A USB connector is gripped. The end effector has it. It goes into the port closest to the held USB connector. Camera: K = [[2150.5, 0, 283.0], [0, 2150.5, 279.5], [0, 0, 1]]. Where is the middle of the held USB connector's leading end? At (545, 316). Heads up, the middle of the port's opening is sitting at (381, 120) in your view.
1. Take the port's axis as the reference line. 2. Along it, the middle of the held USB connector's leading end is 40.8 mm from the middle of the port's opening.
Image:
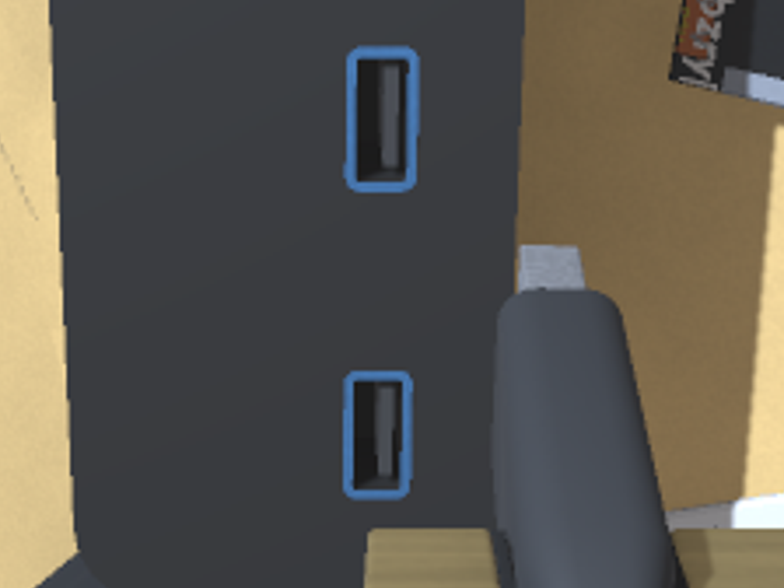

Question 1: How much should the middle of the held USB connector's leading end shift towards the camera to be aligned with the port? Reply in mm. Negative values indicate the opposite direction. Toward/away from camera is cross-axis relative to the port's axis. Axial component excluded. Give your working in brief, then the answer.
Tip at (545, 316), port at (381, 120)
Gap along the axis ≈ 40.8 mm
Pushed straight in, it lands at (497, 146)
Its miss has a component of 50.0 px farther from the camera
Scale that way ≈ 10.04 px/mm
Offset = 50.0 / 10.04 = 5.0 mm
Final answer: 5.0
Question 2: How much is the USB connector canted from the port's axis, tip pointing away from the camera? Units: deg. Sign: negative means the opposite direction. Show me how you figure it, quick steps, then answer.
Tip at (545, 316)
30 mm back along its center line: (573, 512)
If it were straight, that would be at (598, 500)
The difference has a component of 7.4 px farther from the camera
At about 13.69 px/mm, that's 7.4 / 13.69 = 0.5 mm
Its rear end leans asin(0.5 / 30) = 1° that way, so its tip points closer to the camera
Final answer: -1
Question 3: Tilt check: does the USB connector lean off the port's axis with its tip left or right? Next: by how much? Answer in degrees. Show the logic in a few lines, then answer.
Tip at (545, 316)
30 mm back along its center line: (573, 512)
If it were straight, that would be at (598, 500)
The difference has a component of 27.1 px left
At about 15.65 px/mm, that's 27.1 / 15.65 = 1.7 mm
Its rear end leans asin(1.7 / 30) = 3° that way, so its tip points right
Final answer: 3° right
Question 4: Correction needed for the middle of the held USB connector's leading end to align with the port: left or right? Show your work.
Tip at (545, 316), port at (381, 120)
Gap along the axis ≈ 40.8 mm
Pushed straight in, it lands at (497, 146)
Its miss has a component of 107.5 px right
Scale that way ≈ 10.63 px/mm
Offset = 107.5 / 10.63 = 10.1 mm
Final answer: left
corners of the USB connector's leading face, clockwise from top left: (519, 243), (579, 245), (571, 386), (513, 384)
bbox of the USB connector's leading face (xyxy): [513, 243, 579, 386]
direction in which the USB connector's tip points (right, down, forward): [0.05, -0.41, 0.91]
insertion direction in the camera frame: [0.00, -0.38, 0.93]
